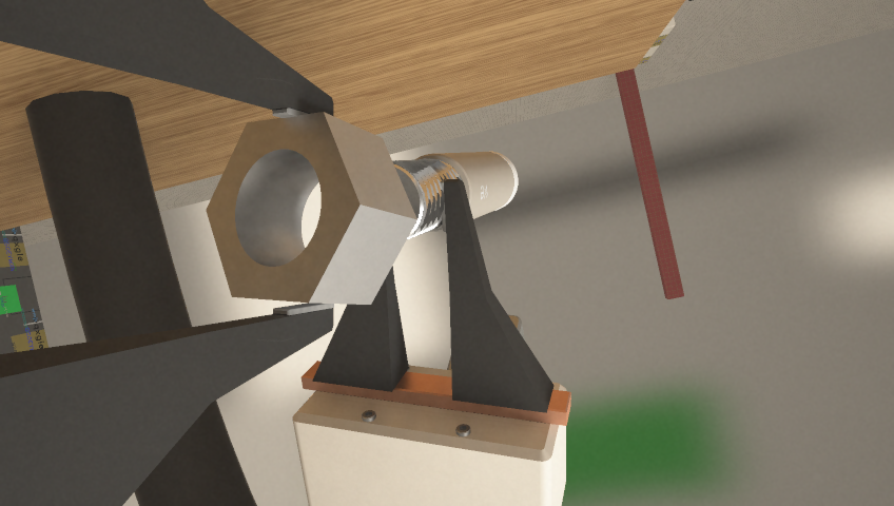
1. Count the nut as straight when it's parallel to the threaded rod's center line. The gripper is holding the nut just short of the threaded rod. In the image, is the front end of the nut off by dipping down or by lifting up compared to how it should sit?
down
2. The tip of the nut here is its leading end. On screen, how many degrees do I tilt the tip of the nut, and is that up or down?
17°, up
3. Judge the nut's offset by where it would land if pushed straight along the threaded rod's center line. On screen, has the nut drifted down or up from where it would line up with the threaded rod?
Down
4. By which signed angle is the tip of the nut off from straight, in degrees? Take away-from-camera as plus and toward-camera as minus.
-8°
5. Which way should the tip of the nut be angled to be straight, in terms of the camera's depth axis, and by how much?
Away from the camera, 8°
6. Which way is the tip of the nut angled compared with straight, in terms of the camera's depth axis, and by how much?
Toward the camera, 8°
